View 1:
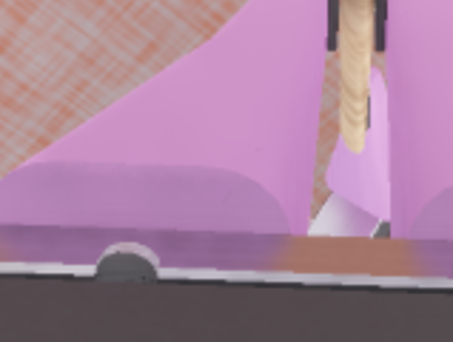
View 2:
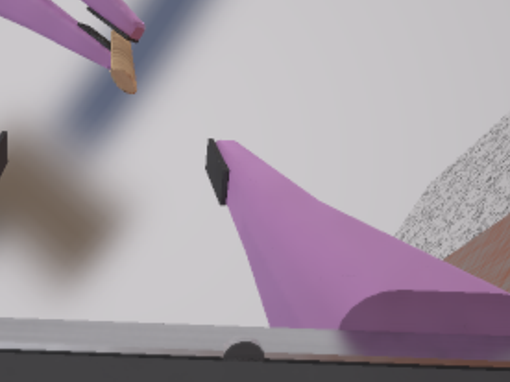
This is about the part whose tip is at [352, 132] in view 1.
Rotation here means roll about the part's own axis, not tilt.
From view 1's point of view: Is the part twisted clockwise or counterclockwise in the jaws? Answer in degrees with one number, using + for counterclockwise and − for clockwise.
+16
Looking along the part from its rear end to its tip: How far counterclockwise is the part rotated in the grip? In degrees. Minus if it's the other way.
+16
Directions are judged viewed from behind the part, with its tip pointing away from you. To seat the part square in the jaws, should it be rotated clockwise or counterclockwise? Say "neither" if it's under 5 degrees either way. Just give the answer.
clockwise
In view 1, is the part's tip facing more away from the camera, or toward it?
away
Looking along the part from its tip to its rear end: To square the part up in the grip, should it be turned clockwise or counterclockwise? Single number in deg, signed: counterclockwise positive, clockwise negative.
+16
